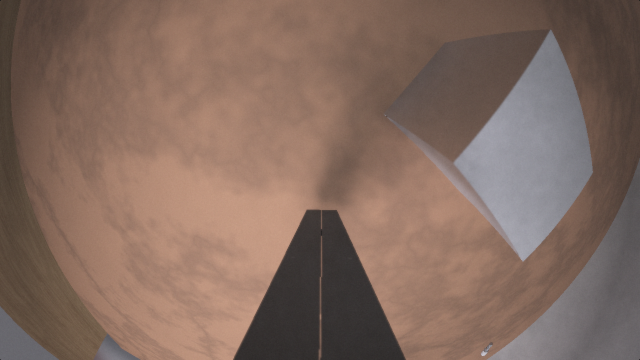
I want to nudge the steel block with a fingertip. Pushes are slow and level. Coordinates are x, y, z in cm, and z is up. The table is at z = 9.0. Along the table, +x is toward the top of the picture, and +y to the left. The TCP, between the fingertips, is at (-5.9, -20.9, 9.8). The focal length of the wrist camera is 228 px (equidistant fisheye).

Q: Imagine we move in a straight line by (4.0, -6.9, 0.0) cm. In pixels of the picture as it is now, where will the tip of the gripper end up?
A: (471, 142)

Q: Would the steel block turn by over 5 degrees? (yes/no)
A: yes
